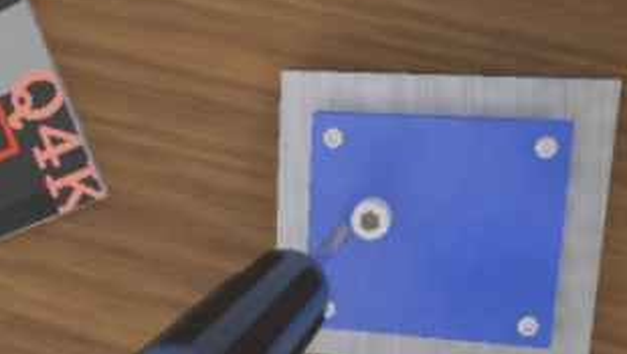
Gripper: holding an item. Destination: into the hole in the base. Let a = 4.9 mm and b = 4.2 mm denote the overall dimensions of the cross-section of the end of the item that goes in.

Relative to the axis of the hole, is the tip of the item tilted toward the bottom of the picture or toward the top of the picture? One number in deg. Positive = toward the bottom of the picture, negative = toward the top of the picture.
2

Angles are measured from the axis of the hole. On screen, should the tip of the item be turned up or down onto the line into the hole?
up

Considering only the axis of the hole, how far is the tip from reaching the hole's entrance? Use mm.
Unclear from nearly end-on: about 0 to 19 mm. A look from the side would help.

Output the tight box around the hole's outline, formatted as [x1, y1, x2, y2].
[359, 211, 379, 231]

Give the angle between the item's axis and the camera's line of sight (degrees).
13°

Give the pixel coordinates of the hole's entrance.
[369, 221]

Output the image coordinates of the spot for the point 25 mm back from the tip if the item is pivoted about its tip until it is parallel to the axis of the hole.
[323, 256]

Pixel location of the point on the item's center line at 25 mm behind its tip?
[323, 251]

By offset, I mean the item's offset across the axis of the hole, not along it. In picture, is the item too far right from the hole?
No

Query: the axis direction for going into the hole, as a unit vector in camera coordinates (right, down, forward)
[0.29, -0.29, 0.91]

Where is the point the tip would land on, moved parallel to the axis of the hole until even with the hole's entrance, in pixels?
[342, 231]

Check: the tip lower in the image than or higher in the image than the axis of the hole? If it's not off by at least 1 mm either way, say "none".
lower

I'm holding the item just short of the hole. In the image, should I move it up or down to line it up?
up

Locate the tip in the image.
[342, 232]

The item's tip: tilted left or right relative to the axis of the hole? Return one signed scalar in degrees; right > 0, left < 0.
0

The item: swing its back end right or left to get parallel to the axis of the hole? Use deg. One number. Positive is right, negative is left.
0
